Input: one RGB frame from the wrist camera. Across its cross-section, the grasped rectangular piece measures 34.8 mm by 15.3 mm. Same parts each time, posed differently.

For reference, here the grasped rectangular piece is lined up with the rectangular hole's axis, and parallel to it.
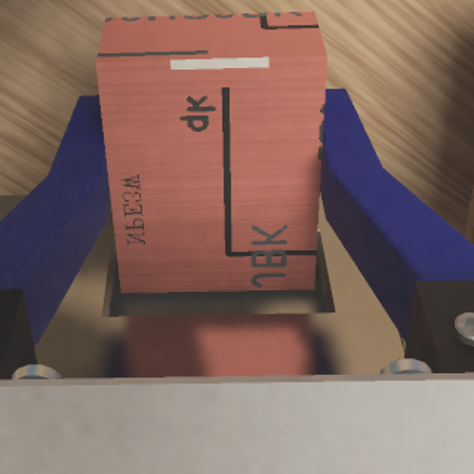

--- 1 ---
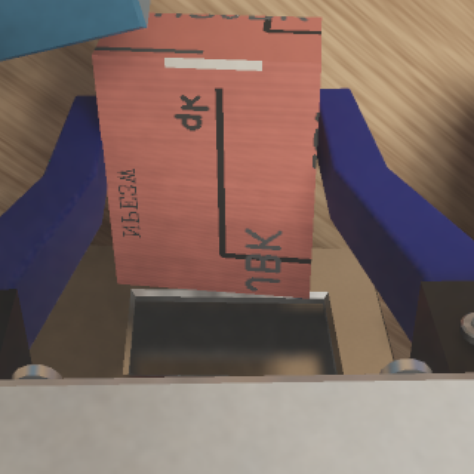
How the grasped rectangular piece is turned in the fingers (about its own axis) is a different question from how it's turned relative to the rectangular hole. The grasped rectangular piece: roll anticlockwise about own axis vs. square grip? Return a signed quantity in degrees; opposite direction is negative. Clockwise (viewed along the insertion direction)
-8
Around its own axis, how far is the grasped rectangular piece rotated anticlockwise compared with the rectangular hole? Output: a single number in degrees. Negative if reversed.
-8
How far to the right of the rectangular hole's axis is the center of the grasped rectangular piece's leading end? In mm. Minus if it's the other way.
-3.4

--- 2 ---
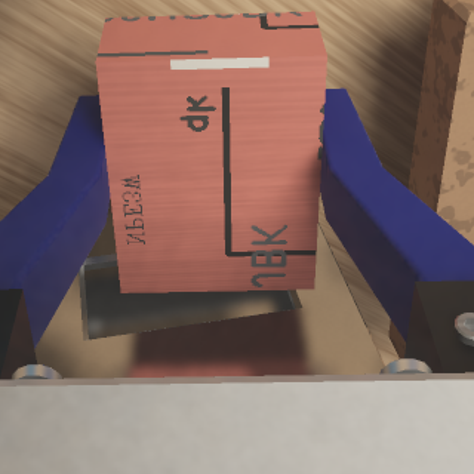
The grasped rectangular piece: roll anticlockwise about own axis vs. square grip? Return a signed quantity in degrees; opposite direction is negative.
0
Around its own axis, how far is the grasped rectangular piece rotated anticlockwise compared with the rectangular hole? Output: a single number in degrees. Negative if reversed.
-10
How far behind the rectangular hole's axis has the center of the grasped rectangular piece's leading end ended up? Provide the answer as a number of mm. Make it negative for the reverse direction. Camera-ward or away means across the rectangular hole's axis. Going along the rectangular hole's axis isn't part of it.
-4.4
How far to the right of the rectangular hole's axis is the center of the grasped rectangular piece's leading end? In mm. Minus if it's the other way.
6.2

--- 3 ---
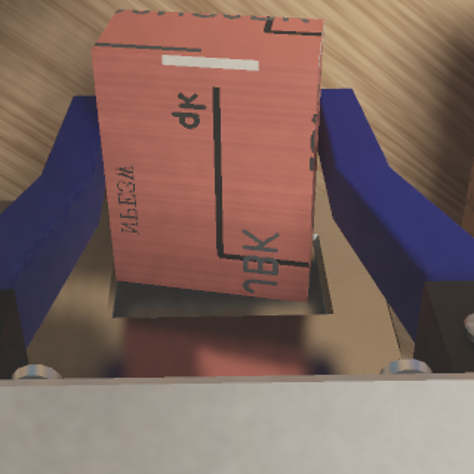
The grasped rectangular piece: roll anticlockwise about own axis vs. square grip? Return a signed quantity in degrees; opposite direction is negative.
-11
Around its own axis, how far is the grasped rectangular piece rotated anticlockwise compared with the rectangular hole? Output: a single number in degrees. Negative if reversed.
-11
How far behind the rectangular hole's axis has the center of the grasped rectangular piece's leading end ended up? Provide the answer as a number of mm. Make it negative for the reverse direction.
-3.1
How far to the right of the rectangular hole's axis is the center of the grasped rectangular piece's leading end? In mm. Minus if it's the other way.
-0.2

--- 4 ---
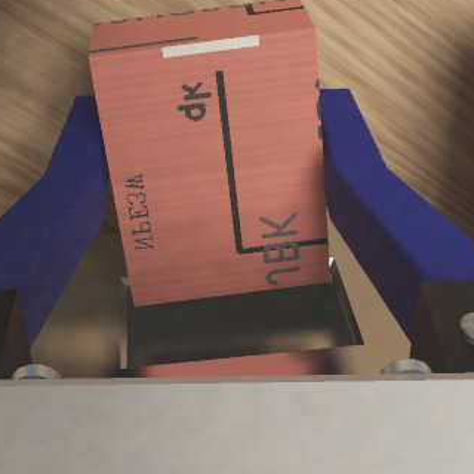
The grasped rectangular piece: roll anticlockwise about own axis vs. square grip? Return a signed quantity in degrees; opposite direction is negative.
4
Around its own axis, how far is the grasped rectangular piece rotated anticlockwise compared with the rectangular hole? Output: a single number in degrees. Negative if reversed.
-1
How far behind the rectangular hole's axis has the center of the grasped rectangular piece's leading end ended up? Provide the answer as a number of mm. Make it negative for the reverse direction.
5.5
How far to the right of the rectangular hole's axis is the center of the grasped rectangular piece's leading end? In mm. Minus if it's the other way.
-0.9

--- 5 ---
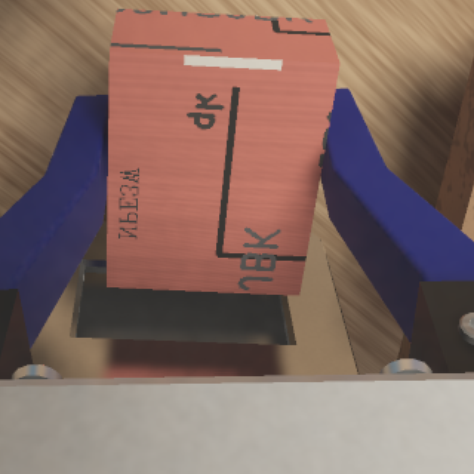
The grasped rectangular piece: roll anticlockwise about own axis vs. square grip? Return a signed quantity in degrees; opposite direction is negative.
1
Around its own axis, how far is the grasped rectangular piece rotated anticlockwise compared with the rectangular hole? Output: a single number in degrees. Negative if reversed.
-1
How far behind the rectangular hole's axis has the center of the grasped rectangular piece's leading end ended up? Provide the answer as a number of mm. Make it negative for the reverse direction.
-1.2
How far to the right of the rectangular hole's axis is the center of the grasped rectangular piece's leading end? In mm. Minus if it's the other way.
3.2

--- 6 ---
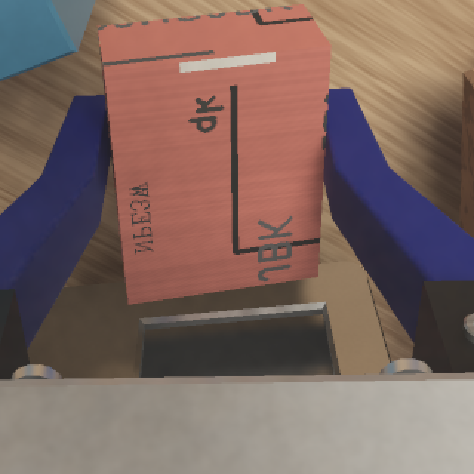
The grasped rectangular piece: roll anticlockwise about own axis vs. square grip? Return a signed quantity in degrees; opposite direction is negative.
10
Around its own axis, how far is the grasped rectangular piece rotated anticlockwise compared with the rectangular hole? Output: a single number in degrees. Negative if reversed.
10
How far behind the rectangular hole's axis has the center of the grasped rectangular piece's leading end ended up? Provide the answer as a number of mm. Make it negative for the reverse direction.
-6.7
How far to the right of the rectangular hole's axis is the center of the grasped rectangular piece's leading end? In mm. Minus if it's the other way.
-0.9

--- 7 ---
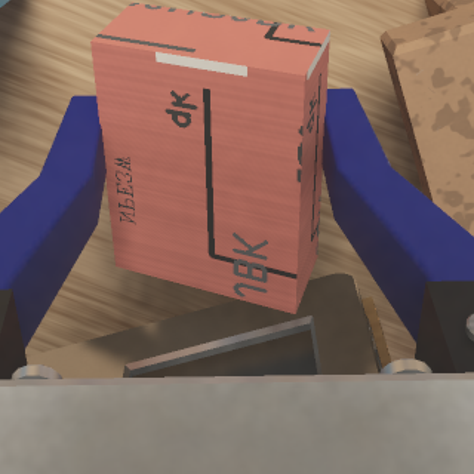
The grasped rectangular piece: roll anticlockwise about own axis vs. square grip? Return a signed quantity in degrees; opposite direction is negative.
-21
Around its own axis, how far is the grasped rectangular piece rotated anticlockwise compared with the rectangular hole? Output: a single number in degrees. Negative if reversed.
-21
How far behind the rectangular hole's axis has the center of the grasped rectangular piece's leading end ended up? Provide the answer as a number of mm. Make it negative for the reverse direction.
-2.1
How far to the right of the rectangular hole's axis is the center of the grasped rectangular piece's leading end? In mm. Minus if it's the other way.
7.9
